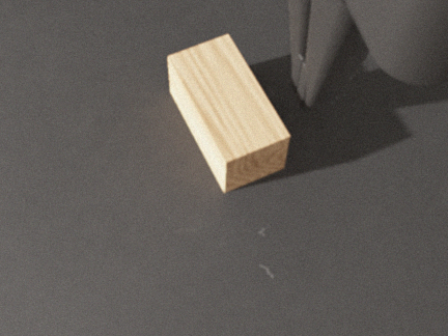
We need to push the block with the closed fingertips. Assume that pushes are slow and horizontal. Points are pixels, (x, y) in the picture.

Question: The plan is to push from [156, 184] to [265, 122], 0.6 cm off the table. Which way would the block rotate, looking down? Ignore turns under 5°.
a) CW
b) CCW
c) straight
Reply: b
